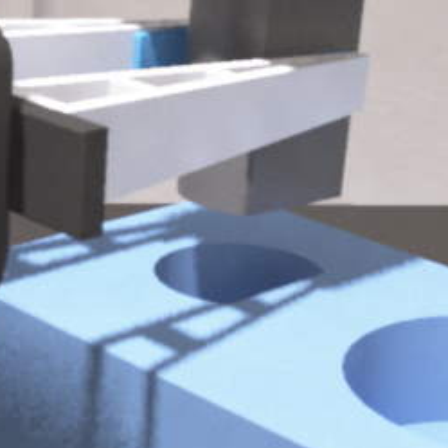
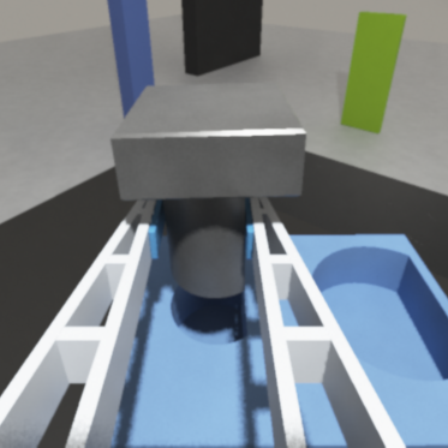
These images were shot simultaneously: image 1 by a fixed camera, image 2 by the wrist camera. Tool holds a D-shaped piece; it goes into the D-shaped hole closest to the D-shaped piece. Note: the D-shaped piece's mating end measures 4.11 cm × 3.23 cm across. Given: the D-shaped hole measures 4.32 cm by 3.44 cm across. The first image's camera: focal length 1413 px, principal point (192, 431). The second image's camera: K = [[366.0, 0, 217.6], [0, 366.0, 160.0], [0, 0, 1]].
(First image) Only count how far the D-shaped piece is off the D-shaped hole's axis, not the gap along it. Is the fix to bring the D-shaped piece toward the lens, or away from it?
Toward the lens, 4.5 mm.

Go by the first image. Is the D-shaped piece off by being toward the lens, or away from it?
Away from the lens, 4.5 mm.

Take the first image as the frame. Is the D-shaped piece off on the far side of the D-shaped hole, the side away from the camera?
Yes

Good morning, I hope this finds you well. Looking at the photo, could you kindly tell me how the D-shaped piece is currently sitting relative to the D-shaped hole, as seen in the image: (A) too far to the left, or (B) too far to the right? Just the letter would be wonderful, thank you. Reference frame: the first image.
B

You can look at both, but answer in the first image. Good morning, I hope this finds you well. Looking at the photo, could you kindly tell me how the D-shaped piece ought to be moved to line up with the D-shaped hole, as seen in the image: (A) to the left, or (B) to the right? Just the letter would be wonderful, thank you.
A

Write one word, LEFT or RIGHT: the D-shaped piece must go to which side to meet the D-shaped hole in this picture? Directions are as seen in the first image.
LEFT

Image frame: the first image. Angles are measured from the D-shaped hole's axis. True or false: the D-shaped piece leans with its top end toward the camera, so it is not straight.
False
